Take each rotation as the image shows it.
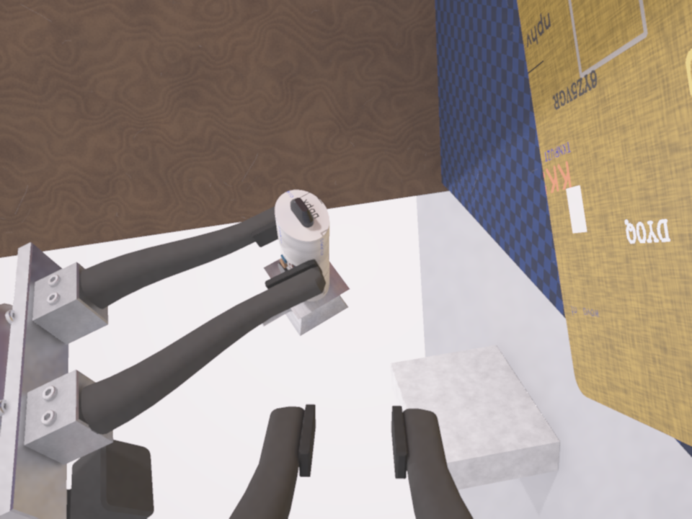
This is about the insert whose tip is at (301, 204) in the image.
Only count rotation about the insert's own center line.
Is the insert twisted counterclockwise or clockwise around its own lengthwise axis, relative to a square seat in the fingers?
Counterclockwise
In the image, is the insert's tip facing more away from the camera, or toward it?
Toward
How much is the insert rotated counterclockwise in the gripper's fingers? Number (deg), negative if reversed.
16.7
